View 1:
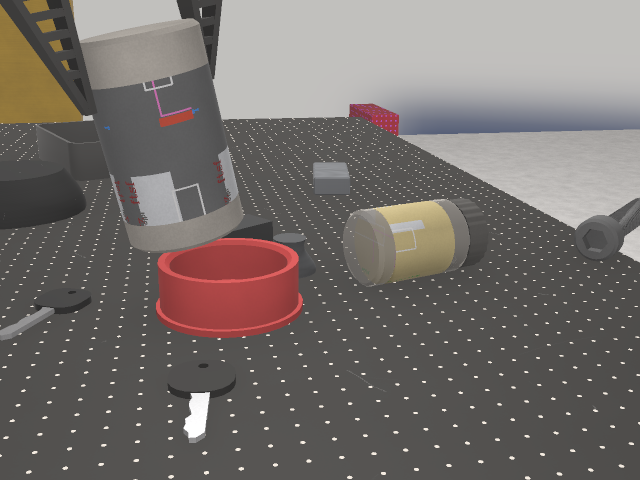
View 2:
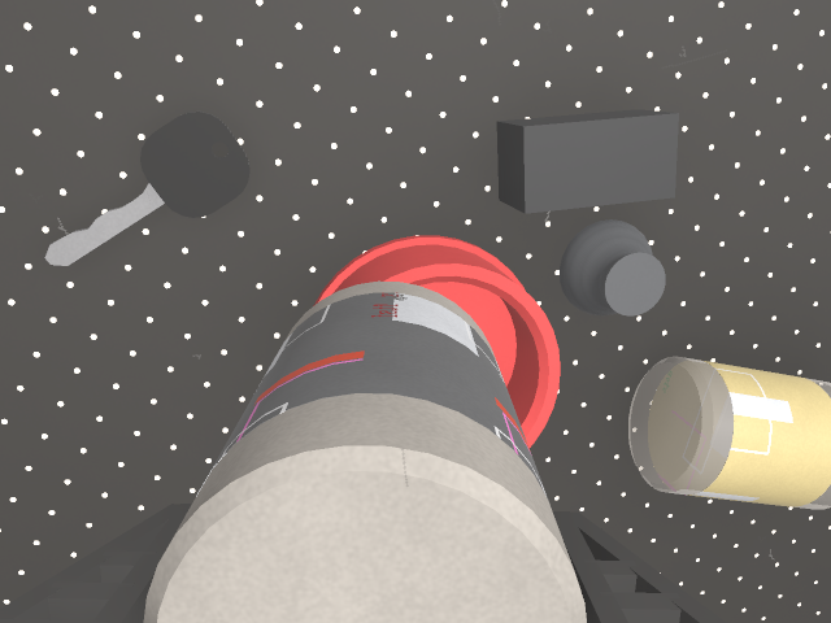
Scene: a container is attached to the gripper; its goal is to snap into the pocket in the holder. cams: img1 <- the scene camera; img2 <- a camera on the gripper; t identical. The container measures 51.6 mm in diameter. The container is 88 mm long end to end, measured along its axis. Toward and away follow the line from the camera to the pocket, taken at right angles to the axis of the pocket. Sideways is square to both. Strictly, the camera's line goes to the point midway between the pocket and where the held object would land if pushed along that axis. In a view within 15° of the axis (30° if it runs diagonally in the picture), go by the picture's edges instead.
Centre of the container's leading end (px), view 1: [188, 230]
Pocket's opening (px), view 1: [228, 258]
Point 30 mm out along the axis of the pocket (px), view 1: [227, 195]
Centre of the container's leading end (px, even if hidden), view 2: [387, 388]
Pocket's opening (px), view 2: [441, 385]
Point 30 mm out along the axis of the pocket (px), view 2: [473, 440]
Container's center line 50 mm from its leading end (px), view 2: [378, 495]
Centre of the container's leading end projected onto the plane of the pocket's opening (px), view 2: [377, 364]
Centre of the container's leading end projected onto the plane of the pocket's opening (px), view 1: [189, 262]

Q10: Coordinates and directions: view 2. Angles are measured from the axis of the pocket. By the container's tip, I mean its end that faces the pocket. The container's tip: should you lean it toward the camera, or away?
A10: toward

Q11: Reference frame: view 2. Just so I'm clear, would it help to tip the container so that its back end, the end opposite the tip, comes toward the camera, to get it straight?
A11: No

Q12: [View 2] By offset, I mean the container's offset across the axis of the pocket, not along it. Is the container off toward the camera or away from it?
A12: toward

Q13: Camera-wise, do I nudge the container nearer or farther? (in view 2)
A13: farther
